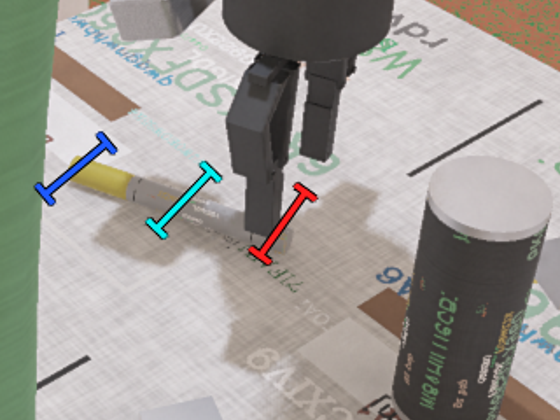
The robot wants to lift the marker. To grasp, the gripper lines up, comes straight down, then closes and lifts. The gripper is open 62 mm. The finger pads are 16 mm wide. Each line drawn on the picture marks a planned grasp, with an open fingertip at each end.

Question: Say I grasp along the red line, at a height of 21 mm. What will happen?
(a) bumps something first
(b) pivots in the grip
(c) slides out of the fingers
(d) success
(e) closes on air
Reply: e
